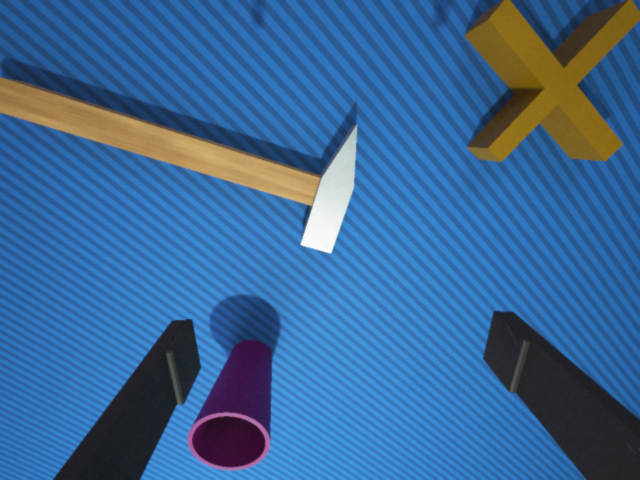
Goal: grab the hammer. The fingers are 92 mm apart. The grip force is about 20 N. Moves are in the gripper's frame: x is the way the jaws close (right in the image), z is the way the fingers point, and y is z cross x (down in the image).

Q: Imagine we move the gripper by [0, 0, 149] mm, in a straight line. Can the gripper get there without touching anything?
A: Yes.

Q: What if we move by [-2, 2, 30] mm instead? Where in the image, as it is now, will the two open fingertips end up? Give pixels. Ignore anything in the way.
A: [221, 299] and [441, 293]

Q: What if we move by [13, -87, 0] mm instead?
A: [200, 4] and [621, 7]
